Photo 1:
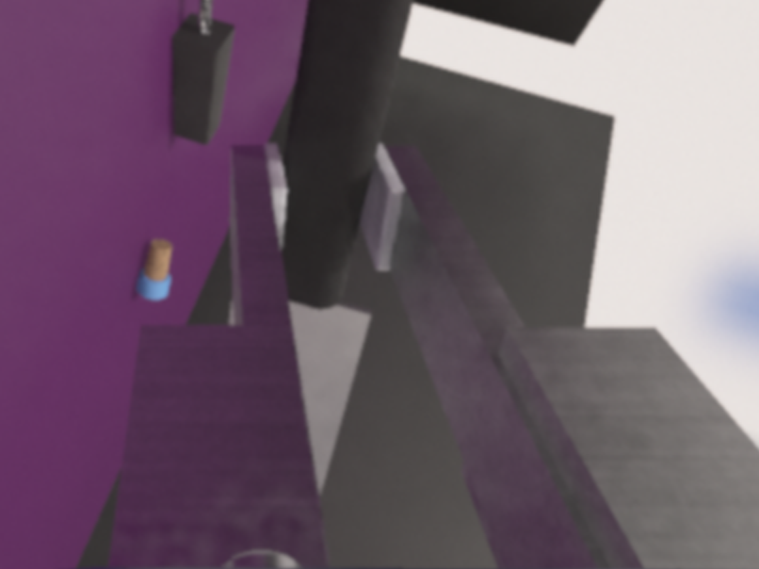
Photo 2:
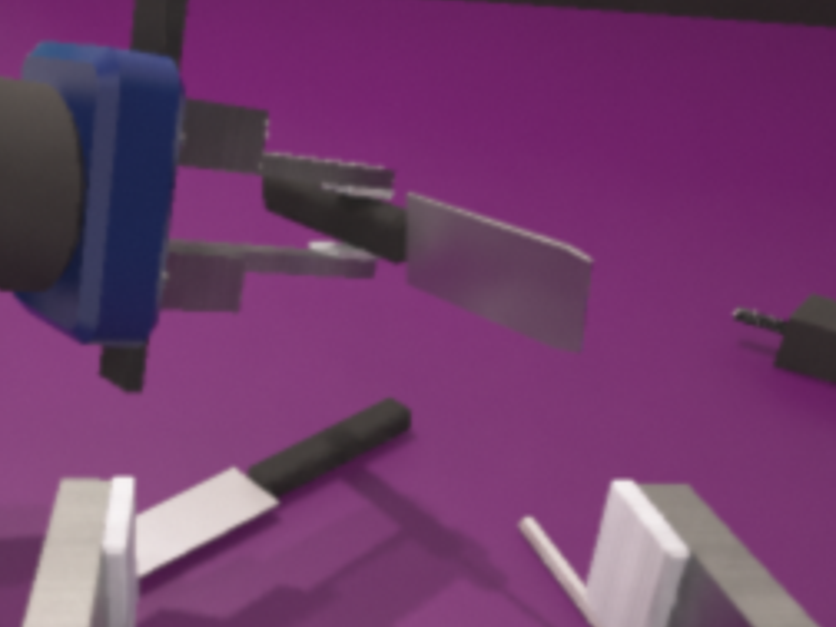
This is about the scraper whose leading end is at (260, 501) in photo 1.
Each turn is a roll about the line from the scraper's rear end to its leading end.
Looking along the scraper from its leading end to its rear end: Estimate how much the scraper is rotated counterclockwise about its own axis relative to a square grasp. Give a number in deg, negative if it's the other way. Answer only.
20
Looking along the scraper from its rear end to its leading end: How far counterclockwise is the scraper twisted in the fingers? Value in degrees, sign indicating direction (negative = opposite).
-20
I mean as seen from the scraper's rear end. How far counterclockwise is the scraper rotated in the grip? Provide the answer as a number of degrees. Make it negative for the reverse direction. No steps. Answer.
-20
